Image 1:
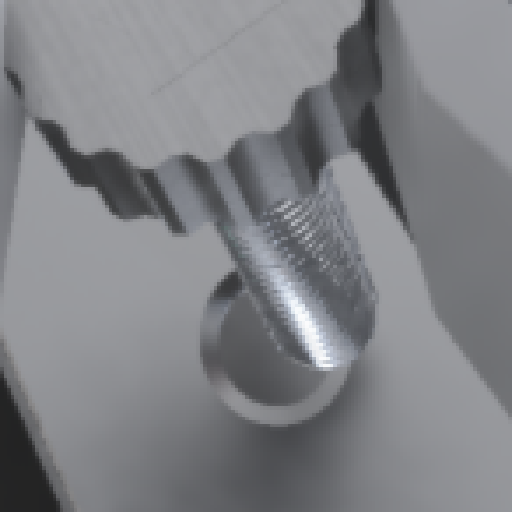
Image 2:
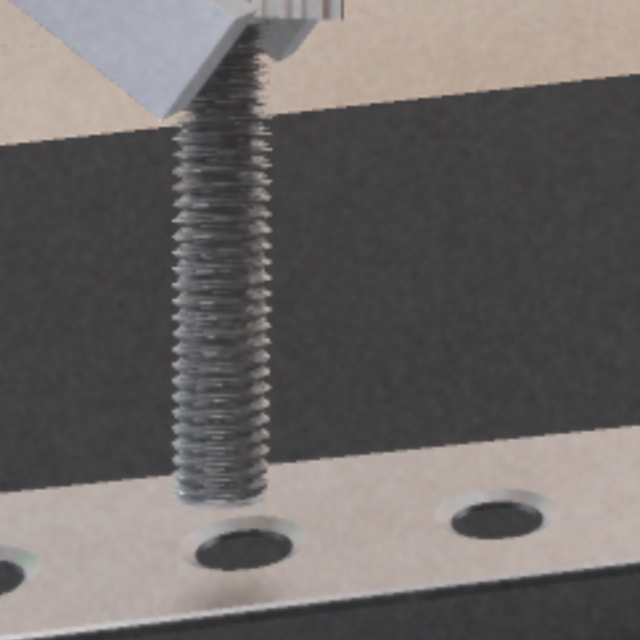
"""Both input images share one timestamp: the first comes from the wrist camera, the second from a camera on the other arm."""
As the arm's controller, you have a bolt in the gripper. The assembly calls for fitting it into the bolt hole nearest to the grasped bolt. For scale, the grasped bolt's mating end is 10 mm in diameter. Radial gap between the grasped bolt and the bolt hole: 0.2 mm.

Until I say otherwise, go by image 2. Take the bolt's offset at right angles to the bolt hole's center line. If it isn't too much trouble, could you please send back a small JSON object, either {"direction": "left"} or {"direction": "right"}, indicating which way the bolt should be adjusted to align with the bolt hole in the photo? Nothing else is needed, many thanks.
{"direction": "right"}
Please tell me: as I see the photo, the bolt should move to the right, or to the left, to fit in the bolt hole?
To the right
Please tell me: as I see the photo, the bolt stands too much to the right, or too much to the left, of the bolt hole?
Too much to the left
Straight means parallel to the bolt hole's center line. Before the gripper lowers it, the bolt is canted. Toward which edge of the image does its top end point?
Right
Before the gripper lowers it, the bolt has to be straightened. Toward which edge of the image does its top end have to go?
Left
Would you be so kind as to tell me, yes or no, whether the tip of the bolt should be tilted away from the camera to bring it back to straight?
Yes
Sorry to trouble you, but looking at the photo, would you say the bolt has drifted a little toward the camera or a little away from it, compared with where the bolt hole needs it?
toward
